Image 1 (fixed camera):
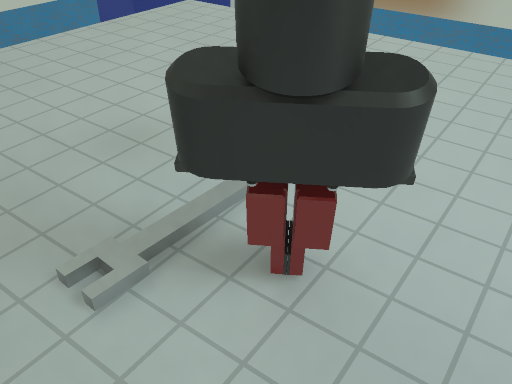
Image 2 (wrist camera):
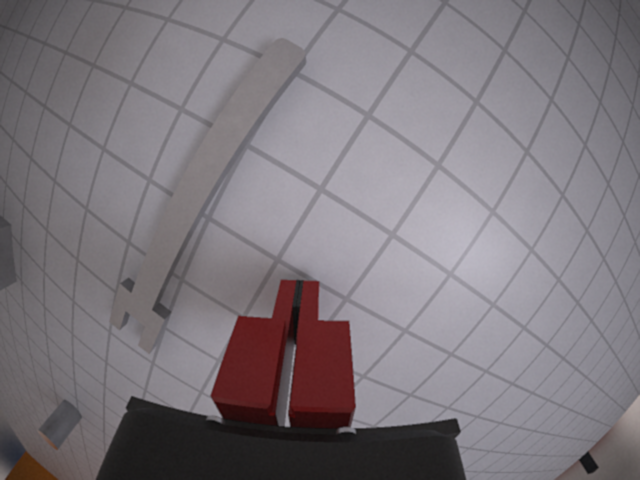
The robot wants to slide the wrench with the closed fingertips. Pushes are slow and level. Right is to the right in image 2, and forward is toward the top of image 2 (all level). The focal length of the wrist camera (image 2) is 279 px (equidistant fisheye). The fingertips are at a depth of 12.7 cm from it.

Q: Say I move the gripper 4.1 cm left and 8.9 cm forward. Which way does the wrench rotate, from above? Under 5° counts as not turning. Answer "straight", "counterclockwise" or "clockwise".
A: counterclockwise

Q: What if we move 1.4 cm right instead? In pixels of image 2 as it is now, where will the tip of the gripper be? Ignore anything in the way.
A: [331, 300]

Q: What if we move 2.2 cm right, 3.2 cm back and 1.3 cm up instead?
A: [347, 370]

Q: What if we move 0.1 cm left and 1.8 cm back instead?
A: [300, 330]
